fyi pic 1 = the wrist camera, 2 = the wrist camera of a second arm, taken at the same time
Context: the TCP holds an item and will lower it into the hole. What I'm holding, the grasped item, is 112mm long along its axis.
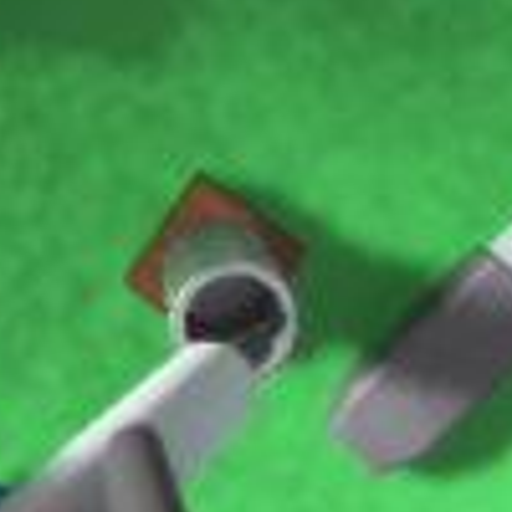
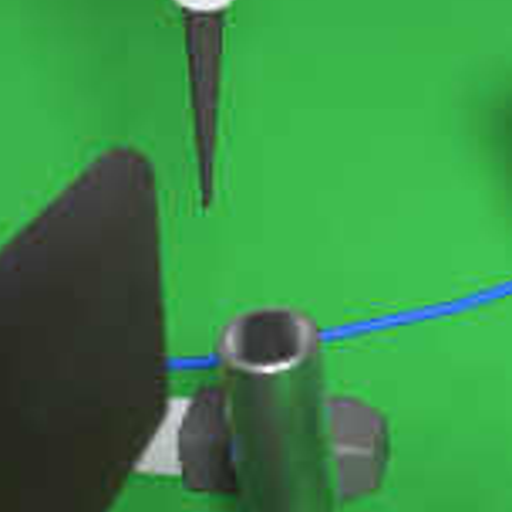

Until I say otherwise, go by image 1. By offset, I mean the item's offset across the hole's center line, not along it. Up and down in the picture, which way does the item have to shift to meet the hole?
Down
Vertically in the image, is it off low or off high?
High
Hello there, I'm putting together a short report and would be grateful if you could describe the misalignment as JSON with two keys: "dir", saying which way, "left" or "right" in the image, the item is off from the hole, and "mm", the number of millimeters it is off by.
{"dir": "right", "mm": 3.6}
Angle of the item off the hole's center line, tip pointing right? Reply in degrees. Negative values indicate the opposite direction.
+14
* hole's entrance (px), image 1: [234, 324]
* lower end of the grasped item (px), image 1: [283, 317]
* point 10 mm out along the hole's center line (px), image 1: [240, 339]
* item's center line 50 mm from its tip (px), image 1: [180, 417]
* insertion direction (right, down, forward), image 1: [0.06, -0.29, 0.96]
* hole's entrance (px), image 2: [267, 336]
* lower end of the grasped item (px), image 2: [206, 205]
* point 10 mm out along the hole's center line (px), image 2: [259, 278]
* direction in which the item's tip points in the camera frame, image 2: [-0.14, 0.66, 0.74]
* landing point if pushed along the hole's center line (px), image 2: [226, 335]
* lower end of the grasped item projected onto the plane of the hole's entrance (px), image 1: [268, 285]
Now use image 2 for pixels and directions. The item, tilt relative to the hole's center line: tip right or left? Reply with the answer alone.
left
